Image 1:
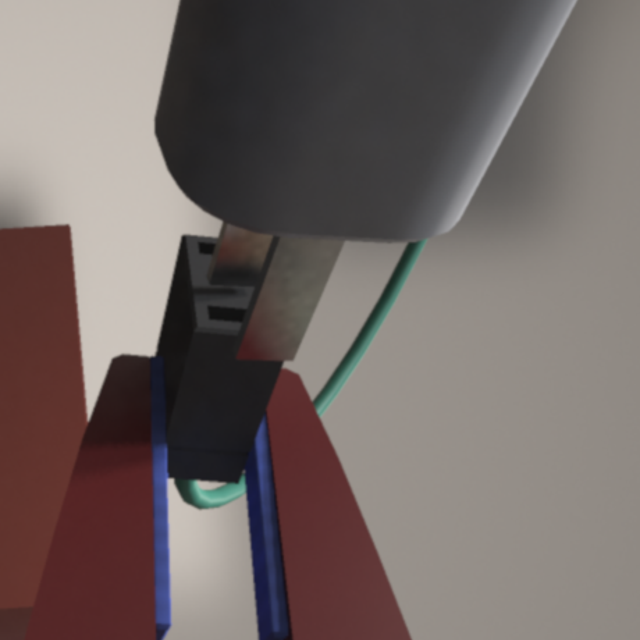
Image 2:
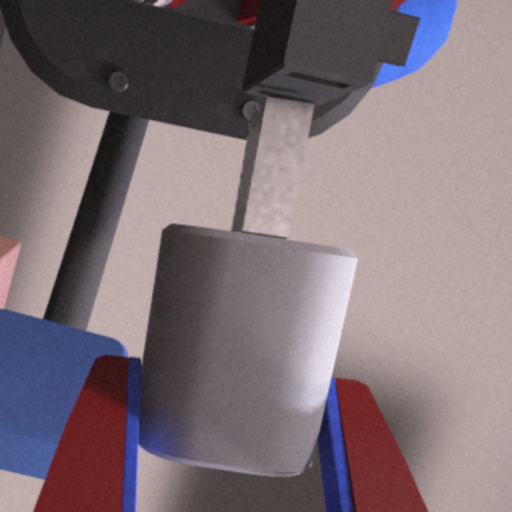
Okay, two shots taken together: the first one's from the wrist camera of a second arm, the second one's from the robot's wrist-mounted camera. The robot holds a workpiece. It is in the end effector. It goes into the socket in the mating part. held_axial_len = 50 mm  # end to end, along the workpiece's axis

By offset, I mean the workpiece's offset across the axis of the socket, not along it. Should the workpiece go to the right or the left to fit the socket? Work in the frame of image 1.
It should go to the left.
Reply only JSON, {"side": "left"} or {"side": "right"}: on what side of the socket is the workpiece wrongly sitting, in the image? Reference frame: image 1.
{"side": "right"}
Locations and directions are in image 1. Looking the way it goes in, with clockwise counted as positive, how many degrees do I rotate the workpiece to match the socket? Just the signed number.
+7
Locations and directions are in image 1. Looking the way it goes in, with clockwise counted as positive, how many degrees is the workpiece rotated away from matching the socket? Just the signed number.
-7
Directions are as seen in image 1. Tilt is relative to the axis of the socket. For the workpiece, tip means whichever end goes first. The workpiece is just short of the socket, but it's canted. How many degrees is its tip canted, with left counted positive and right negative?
+2°
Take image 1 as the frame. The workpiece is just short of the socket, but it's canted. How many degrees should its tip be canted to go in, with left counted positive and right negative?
-2°
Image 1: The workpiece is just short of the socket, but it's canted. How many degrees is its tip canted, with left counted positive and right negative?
+2°
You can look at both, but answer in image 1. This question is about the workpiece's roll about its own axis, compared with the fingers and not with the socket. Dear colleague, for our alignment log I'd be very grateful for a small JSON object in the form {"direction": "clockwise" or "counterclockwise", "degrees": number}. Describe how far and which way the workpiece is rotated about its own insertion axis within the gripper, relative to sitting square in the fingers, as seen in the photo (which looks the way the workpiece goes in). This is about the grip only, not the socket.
{"direction": "counterclockwise", "degrees": 4}
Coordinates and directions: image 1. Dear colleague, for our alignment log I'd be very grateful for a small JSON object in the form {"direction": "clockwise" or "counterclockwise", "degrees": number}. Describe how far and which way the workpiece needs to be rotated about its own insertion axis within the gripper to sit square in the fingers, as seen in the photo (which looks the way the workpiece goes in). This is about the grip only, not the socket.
{"direction": "clockwise", "degrees": 4}
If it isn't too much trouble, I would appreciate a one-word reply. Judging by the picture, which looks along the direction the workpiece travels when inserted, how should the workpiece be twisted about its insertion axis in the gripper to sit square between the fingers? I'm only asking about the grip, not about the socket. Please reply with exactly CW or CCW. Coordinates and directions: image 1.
CW
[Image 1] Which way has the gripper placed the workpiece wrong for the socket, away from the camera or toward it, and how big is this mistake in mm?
Toward the camera, 7.7 mm.
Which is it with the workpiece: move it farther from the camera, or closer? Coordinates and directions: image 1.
Move it farther from the camera, 7.7 mm.
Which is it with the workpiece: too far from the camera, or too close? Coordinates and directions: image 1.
Too close to the camera, 7.7 mm.
